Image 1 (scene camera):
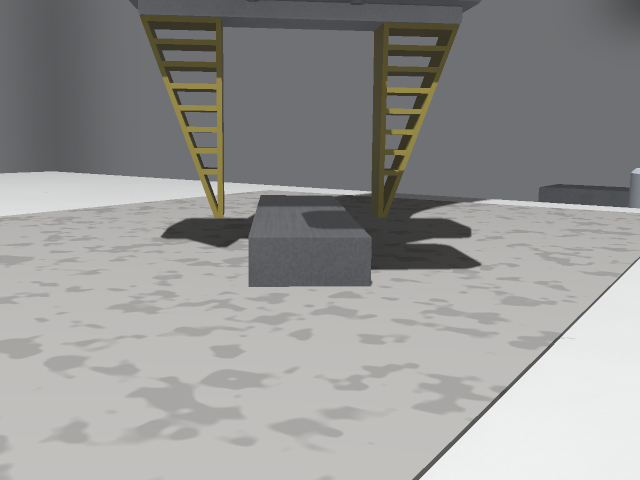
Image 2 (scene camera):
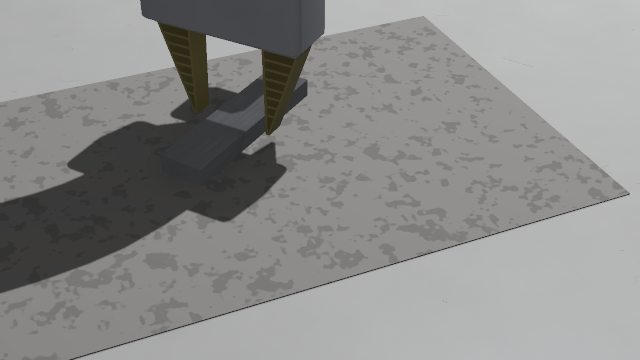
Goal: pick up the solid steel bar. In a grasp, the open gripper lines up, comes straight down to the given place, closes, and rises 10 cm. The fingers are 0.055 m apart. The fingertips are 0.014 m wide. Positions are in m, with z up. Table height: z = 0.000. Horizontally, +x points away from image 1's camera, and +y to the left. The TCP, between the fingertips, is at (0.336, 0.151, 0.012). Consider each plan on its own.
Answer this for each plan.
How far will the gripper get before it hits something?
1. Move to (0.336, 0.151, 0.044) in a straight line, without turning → All the way
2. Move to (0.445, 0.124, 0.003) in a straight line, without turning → About 0.039 m
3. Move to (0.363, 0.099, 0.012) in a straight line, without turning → About 0.013 m
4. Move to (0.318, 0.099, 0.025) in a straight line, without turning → All the way
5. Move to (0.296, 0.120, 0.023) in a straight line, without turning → All the way
